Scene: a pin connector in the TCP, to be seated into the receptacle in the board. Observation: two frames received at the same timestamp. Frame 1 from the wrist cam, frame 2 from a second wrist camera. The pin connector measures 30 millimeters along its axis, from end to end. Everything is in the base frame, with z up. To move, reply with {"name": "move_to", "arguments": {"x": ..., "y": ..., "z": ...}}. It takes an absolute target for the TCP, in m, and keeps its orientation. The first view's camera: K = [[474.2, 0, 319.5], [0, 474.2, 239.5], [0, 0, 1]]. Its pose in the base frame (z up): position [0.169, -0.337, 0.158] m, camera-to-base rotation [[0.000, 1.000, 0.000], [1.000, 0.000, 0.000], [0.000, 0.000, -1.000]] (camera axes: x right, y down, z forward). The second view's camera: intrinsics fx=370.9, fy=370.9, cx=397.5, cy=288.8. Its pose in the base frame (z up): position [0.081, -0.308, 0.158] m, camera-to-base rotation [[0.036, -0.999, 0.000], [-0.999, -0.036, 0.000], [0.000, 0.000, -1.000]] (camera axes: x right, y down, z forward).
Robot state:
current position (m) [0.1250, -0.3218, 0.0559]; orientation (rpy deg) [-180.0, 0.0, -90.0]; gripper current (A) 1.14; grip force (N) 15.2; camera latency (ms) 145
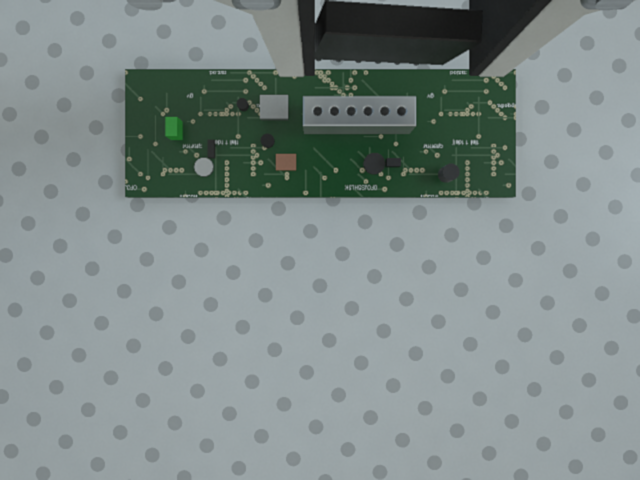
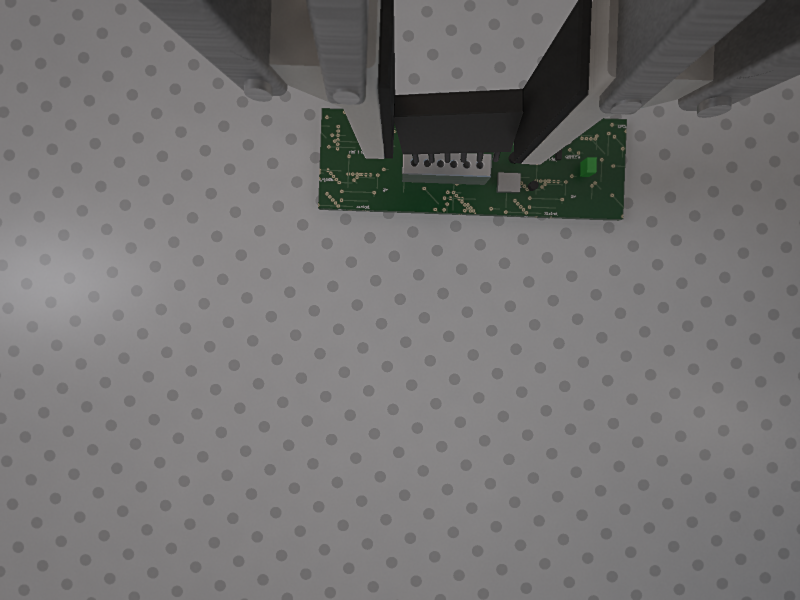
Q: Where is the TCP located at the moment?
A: [0.1250, -0.3218, 0.0559]
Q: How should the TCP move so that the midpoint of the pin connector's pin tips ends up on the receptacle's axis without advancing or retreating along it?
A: {"name": "move_to", "arguments": {"x": 0.1317, "y": -0.3220, "z": 0.0559}}
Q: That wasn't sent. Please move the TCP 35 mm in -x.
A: {"name": "move_to", "arguments": {"x": 0.0900, "y": -0.3218, "z": 0.0559}}
